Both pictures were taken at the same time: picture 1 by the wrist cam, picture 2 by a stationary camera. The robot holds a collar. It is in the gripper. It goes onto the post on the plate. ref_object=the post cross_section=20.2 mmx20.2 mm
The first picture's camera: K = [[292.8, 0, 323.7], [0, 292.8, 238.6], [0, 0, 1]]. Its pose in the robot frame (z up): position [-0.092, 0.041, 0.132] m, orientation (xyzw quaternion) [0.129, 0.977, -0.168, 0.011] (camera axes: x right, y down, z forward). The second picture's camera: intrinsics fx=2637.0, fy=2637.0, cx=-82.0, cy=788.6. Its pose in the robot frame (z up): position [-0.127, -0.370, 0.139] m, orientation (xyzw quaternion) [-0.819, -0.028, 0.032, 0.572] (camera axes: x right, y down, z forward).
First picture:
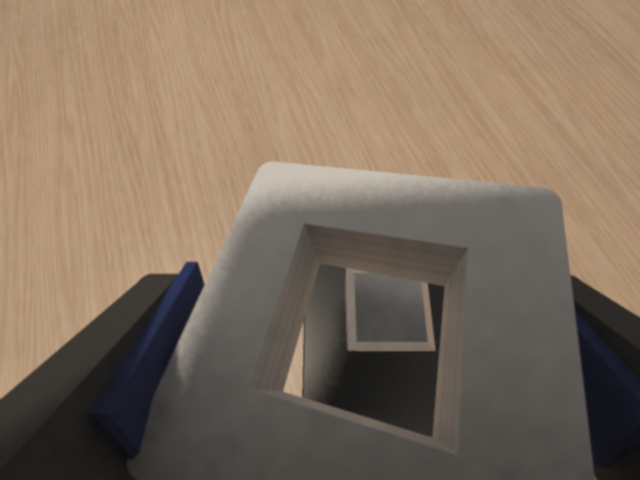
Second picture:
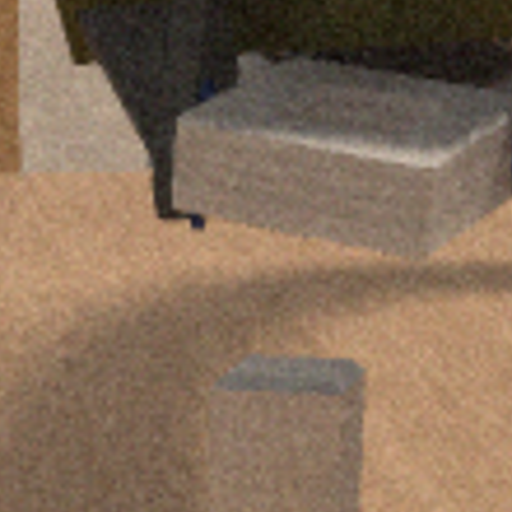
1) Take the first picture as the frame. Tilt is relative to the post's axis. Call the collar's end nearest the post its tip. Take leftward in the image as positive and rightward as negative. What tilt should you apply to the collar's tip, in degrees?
5°
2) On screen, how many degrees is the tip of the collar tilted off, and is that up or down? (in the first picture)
10°, down
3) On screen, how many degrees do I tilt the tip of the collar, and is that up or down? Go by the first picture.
10°, up
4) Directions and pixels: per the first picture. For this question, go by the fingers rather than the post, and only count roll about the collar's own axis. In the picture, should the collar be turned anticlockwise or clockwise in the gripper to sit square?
anticlockwise
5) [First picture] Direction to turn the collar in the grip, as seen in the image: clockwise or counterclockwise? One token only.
counterclockwise
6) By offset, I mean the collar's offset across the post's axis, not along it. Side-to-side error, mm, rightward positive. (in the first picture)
-7.4 mm
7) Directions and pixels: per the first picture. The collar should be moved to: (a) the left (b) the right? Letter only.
b
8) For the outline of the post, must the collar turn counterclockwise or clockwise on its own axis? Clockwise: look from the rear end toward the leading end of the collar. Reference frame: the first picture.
Counterclockwise
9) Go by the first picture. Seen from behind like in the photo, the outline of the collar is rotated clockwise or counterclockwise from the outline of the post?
clockwise
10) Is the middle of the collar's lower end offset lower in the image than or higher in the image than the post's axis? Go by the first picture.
Lower
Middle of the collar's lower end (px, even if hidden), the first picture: (367, 336)
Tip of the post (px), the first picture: (389, 305)
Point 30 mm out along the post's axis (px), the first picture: (419, 282)
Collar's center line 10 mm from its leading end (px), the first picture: (365, 321)
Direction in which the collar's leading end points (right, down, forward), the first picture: [0.15, 0.48, 0.87]
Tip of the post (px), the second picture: (289, 366)
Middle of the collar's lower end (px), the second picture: (351, 197)
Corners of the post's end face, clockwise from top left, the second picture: (225, 374), (248, 354), (351, 358), (331, 378)
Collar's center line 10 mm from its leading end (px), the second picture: (357, 132)
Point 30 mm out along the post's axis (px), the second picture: (294, 167)
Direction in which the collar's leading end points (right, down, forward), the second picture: [-0.01, 0.86, 0.51]
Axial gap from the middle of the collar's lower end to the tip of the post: 24.8 mm
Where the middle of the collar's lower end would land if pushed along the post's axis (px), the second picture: (345, 359)
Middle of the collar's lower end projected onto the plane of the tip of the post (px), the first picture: (359, 337)
